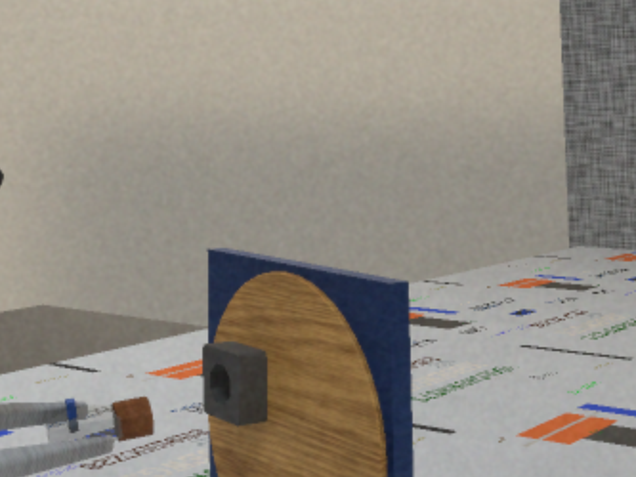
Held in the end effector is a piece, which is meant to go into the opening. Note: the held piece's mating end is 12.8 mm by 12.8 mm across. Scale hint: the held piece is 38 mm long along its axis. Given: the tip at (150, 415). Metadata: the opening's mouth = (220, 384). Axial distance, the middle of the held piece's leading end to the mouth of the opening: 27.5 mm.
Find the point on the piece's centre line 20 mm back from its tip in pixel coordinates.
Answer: (96, 425)

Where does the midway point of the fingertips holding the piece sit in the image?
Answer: (99, 426)

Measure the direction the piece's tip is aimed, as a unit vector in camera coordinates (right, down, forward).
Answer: [0.97, -0.12, 0.19]

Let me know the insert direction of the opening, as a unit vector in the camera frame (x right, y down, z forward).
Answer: [0.88, 0.05, 0.48]

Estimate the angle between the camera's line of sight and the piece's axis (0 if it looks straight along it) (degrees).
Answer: 82

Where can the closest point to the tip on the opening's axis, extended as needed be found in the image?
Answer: (156, 392)

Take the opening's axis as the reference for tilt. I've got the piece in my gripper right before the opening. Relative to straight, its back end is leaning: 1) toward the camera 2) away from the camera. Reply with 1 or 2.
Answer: 2

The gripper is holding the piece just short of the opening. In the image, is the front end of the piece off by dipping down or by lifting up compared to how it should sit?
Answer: up

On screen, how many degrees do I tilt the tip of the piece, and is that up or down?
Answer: 3°, down

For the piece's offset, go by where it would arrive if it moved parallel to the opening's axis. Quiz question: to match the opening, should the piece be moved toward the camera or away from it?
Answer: Toward it

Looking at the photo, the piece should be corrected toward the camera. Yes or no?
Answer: Yes
